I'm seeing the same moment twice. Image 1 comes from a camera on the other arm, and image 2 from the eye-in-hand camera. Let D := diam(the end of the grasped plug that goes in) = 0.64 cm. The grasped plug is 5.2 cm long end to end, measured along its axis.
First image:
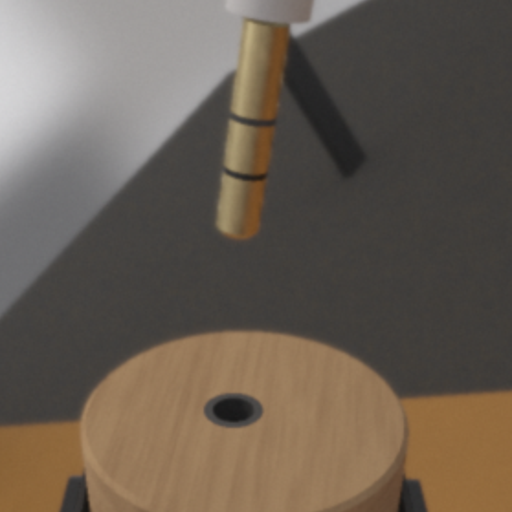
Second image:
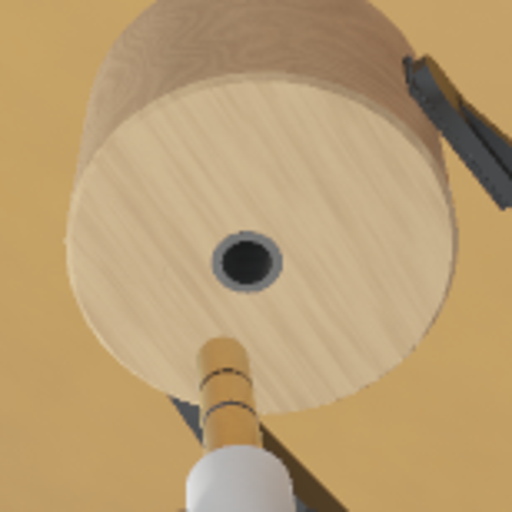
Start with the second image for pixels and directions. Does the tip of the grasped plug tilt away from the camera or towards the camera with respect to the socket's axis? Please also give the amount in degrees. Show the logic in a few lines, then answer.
If it were straight, the grasped plug would be seen about 35° from end-on
It's seen about 28° from end-on
Its back end leans 35 - 28 = 7° towards the camera, so its tip points away from the camera
So: Away, 7°
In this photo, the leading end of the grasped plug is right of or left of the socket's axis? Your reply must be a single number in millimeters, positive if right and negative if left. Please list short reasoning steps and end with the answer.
Tip at (221, 356), socket at (247, 262)
Gap along the axis ≈ 28.8 mm
Pushed straight in, it lands at (224, 233)
Its miss has a component of 22.9 px left
Scale that way ≈ 7.36 px/mm
Offset = 22.9 / 7.36 = 3.1 mm
So: -3.1
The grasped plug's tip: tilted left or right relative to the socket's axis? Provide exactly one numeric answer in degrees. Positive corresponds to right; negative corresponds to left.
-4
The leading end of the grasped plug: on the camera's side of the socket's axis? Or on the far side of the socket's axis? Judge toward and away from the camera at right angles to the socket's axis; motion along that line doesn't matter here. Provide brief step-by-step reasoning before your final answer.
The second image: tip at (221, 356), socket at (247, 262)
The first image: tip at (236, 232), socket at (233, 410)
Let g be the gap along the axis, d the offset away from the second image's camera, and s the offset to the right in the second image
s ≈ -3.1 mm
In the second image it looks 11.2 mm out along the axis: 0.52 g + 0.85 d + 0.01 s = 11.2
In the first image it looks 26.5 mm out along the axis: 0.81 g - 0.45 d - 0.38 s = 26.5
Solving: g = 28.8 mm, d = -4.4 mm
So: Camera's side
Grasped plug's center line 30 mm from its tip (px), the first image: (268, 13)
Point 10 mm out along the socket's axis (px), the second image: (247, 302)
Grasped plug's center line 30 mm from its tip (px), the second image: (238, 491)
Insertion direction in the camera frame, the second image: [0.02, -0.63, 0.78]
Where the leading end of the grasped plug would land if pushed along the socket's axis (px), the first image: (236, 391)
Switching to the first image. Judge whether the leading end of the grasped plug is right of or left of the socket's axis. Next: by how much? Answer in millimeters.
Right, 0.5 mm
